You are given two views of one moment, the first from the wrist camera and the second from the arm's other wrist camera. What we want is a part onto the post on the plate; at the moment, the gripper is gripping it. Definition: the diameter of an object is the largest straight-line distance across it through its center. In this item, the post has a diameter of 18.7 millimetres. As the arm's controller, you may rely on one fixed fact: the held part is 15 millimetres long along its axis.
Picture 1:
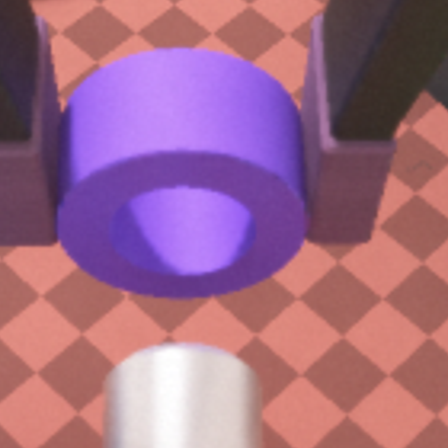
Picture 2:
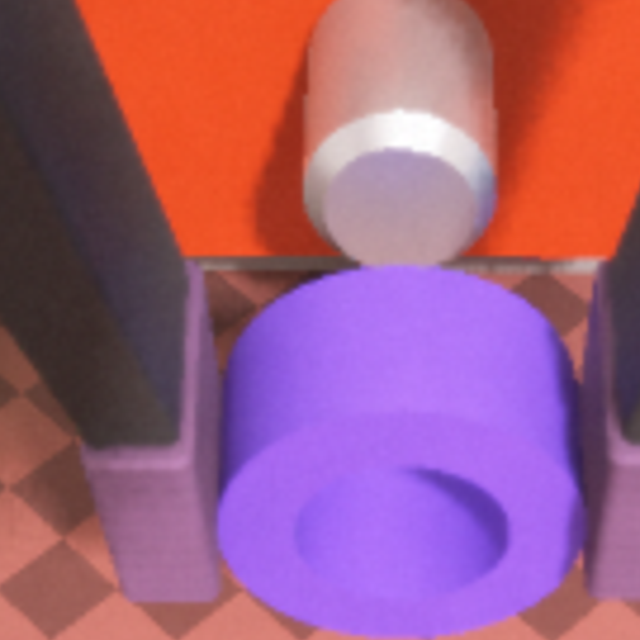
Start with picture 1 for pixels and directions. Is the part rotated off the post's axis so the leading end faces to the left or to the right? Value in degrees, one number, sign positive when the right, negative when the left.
1
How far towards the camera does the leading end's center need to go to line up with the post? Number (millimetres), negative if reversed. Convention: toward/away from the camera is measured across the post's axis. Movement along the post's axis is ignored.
2.1
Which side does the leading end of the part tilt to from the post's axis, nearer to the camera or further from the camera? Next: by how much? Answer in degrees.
0°
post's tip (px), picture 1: [182, 372]
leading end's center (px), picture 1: [182, 234]
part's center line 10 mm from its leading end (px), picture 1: [181, 170]
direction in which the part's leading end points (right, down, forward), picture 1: [0.02, 0.92, -0.38]
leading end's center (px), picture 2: [400, 399]
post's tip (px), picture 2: [399, 212]
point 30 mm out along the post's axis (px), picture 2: [398, 463]
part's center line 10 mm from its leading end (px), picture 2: [401, 488]
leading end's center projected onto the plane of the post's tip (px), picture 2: [401, 229]
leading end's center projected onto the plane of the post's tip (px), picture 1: [181, 380]
